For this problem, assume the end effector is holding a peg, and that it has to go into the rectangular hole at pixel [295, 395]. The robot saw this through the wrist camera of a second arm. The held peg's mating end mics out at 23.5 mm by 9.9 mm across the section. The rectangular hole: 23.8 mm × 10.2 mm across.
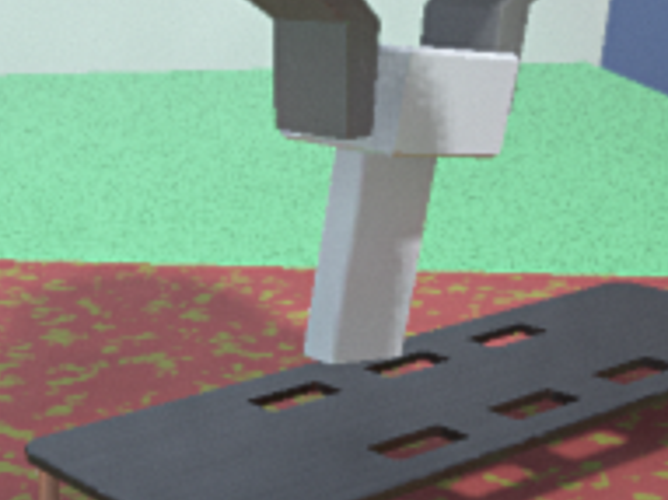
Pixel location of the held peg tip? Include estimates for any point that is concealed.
(352, 354)
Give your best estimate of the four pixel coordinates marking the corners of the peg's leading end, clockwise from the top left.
(300, 353), (372, 345), (403, 356), (331, 364)
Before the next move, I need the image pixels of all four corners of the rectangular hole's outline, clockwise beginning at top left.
(244, 400), (315, 380), (345, 390), (272, 412)
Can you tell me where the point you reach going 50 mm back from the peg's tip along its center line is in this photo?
(391, 124)
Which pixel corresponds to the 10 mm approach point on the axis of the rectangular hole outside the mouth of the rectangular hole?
(297, 356)
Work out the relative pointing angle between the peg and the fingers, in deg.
7°
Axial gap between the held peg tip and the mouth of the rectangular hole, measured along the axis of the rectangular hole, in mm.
14.6 mm
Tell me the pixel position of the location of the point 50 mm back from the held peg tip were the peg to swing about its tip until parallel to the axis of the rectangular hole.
(369, 125)
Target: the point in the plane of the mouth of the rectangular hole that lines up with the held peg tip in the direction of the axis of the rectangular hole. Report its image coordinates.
(347, 414)
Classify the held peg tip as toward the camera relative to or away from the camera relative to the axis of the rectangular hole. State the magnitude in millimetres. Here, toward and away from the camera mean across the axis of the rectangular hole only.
Can't tell exactly from this view: somewhere between 21.0 mm toward and 9.0 mm toward. I'd look again from closer, or from another side.
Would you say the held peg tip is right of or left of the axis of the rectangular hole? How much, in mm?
Right, 12.7 mm
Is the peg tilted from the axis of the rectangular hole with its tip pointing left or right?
Left
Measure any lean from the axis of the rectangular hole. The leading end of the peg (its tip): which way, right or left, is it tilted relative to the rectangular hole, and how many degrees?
Left, 5°
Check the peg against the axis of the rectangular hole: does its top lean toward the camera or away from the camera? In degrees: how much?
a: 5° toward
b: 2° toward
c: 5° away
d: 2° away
c
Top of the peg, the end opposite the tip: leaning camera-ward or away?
Away
